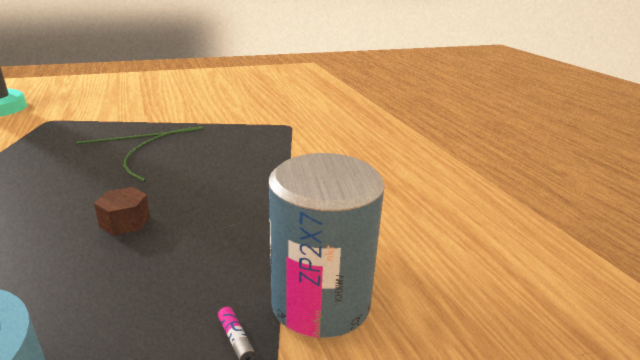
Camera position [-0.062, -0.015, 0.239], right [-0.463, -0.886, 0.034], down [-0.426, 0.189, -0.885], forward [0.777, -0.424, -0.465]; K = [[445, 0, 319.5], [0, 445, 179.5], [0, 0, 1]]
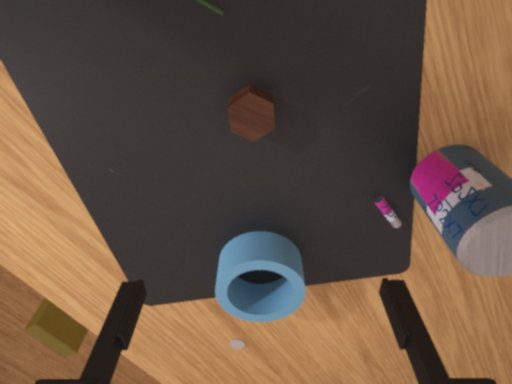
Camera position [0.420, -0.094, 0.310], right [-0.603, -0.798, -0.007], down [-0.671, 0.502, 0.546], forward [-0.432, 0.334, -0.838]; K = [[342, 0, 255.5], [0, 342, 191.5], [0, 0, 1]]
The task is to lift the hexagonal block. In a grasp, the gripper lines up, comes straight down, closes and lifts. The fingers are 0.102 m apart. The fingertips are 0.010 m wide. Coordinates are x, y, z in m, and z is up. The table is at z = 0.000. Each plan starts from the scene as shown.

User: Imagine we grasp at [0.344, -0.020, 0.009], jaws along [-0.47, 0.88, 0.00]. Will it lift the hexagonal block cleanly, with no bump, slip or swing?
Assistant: Yes

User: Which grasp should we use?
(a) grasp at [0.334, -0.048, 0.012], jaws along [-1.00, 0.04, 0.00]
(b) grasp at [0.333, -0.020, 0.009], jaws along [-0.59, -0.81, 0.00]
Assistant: (b)
